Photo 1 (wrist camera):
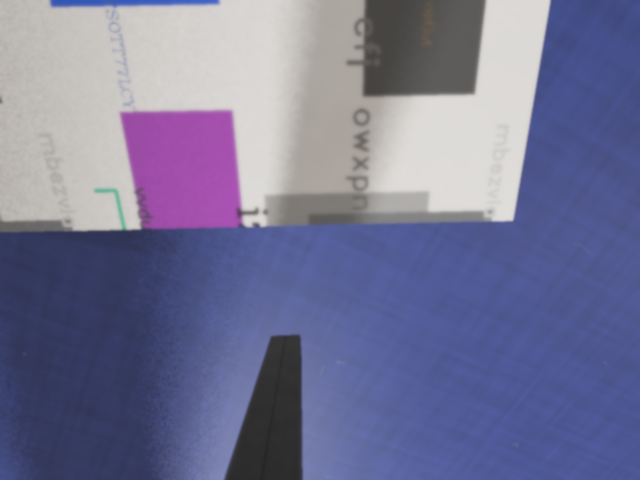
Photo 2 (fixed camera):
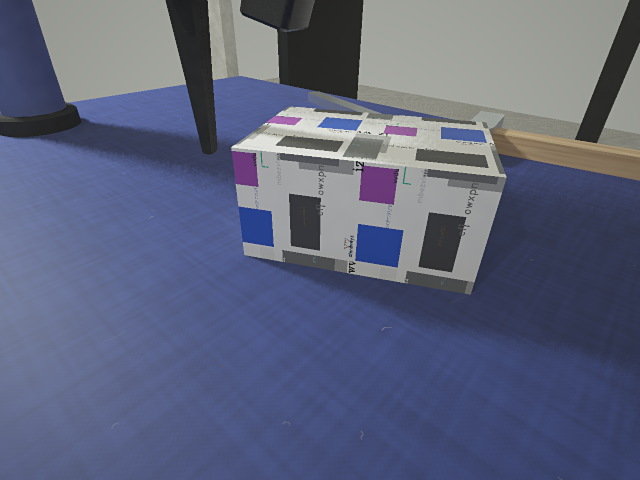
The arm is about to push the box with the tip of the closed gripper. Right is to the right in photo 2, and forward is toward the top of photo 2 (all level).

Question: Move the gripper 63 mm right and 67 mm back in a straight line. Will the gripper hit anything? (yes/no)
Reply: yes
